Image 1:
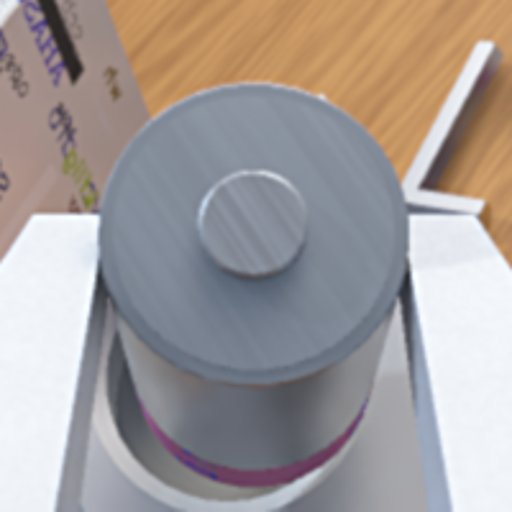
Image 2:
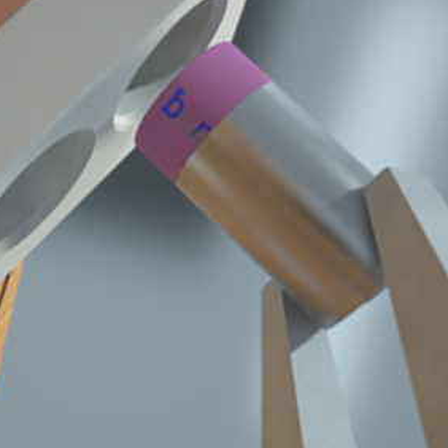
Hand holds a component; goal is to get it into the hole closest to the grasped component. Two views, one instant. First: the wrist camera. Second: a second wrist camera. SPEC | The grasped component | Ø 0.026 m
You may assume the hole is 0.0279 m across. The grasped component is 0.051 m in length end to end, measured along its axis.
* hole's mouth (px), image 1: [228, 368]
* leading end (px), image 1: [253, 364]
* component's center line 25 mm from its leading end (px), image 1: [253, 305]
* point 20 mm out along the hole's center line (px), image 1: [221, 313]
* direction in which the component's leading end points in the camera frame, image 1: [0.00, 0.46, 0.89]
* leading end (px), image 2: [181, 94]
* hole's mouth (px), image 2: [171, 64]
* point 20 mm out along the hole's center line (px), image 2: [251, 132]
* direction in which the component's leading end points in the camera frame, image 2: [-0.69, -0.70, 0.16]
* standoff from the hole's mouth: 5.0 mm
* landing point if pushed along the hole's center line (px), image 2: [162, 78]
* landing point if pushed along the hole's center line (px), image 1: [254, 377]

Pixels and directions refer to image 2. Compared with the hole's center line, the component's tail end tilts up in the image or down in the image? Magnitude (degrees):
3° down

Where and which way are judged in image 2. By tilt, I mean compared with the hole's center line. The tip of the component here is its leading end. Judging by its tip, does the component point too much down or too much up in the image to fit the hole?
up

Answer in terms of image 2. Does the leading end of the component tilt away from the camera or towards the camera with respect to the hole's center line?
away

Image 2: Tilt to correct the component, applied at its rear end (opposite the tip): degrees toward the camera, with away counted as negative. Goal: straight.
-2°

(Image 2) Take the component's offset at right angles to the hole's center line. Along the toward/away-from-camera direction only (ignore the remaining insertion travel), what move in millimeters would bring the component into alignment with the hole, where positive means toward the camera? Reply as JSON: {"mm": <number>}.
{"mm": 0.9}

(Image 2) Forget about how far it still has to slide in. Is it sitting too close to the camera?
No

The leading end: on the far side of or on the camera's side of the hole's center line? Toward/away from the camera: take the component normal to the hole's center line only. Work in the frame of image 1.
camera's side

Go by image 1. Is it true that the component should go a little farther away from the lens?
Yes
